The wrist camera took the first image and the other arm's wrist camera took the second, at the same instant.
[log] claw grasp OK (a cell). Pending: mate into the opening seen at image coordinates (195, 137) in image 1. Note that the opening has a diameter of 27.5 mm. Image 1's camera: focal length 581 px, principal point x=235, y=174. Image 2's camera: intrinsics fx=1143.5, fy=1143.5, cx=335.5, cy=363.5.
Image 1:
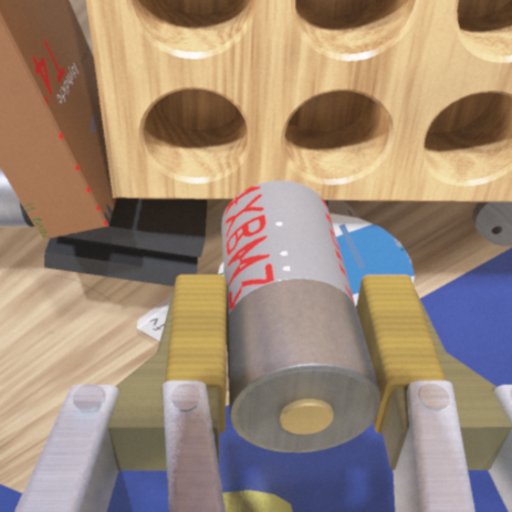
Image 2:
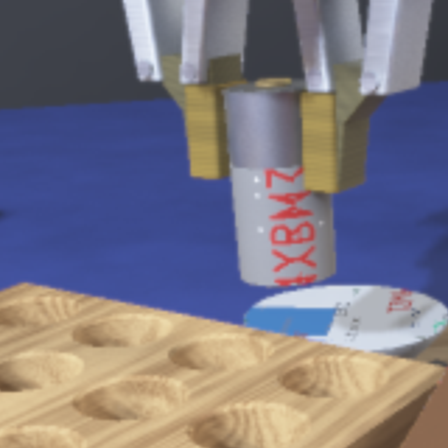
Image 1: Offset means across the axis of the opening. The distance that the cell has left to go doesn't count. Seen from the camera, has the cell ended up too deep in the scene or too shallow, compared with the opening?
Too deep

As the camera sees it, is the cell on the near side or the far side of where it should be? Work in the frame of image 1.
the far side

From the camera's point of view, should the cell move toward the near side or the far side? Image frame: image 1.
Toward the near side.

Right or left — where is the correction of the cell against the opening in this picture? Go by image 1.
Left

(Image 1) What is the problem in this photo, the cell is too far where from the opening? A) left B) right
B

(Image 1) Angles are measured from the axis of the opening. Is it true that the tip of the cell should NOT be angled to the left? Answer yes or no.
yes
